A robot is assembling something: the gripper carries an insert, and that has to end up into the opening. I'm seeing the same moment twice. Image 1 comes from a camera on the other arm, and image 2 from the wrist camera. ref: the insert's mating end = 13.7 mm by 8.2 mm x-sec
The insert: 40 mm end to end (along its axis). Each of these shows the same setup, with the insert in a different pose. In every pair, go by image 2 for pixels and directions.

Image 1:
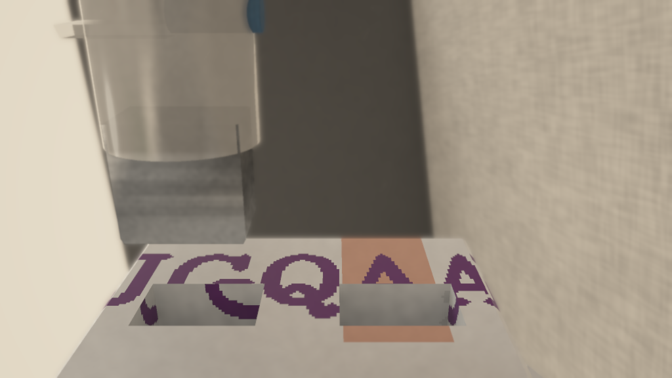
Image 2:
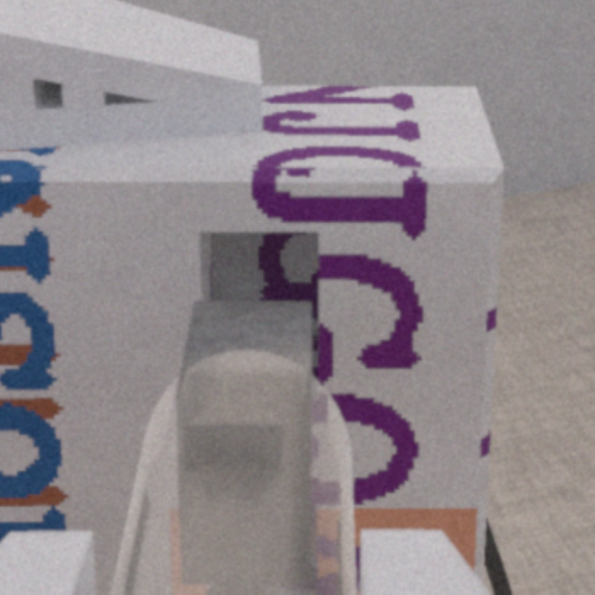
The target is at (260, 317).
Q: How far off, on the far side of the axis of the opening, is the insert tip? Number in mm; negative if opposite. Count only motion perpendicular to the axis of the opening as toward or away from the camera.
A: 0.0

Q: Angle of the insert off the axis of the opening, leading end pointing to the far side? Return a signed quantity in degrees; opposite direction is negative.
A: 0

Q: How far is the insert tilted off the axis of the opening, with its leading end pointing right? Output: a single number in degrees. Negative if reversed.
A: 0

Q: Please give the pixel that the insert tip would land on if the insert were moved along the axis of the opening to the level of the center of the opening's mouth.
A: (260, 317)

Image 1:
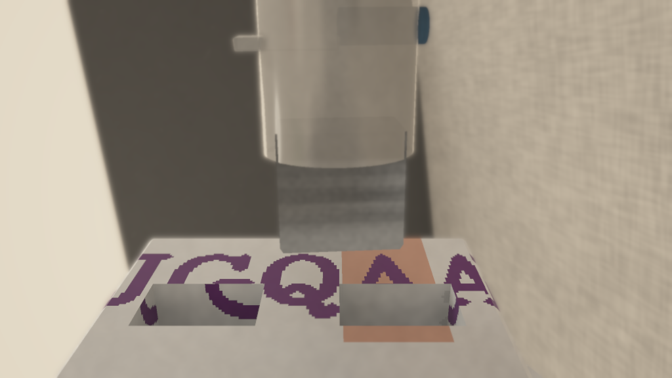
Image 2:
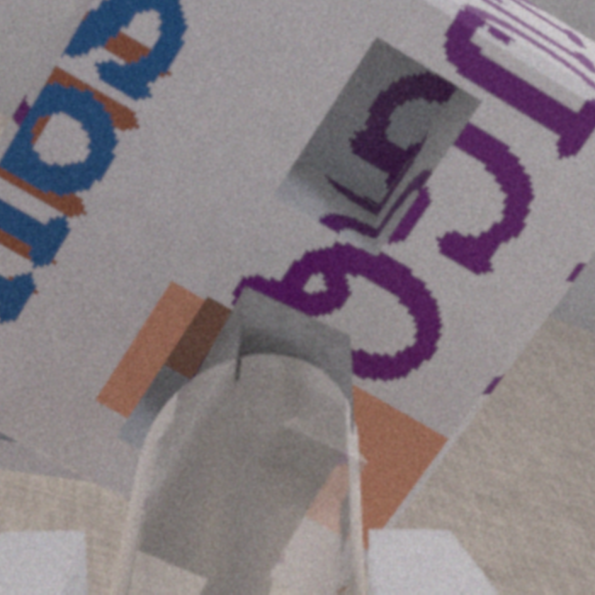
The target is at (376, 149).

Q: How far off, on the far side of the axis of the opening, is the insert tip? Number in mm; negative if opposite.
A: 15.7

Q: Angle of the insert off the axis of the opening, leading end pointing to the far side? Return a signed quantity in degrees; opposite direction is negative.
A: -1

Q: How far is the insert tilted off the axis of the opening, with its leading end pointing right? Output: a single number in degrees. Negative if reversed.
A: -3

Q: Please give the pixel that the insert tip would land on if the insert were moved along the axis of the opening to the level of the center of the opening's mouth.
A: (265, 328)
